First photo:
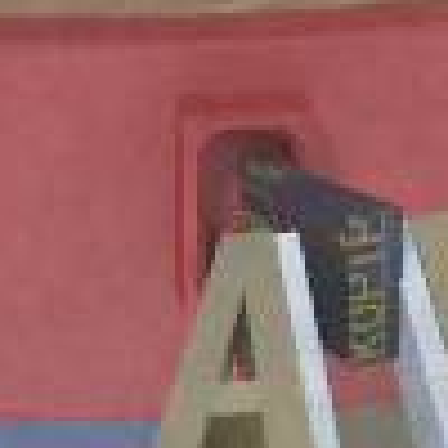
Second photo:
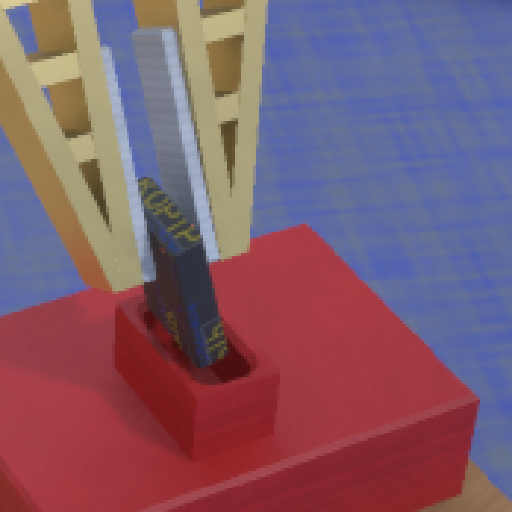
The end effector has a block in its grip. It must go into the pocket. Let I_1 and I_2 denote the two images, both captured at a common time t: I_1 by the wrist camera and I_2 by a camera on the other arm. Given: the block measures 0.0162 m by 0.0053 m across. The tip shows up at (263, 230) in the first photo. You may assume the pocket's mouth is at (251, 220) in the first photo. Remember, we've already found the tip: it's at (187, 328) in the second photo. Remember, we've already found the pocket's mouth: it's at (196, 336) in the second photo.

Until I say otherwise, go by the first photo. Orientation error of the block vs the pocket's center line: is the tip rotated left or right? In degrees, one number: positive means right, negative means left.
-15.9

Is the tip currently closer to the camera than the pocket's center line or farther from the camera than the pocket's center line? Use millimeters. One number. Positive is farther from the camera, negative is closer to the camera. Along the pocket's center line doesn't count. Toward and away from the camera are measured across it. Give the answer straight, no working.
1.2

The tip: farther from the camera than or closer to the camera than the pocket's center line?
farther

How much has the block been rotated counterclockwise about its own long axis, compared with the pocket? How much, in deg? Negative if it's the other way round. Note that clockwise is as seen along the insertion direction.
0.0
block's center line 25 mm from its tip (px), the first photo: (375, 287)
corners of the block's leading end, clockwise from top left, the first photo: (239, 165), (286, 159), (288, 292), (240, 299)
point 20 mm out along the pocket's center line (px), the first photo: (276, 281)
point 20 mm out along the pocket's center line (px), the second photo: (204, 229)
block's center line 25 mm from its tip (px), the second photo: (160, 216)
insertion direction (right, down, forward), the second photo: [-0.03, 0.73, 0.68]
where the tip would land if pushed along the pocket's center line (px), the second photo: (187, 335)
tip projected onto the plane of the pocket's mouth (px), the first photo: (262, 227)

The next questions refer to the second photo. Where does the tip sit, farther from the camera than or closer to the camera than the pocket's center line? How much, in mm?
farther, 0.1 mm
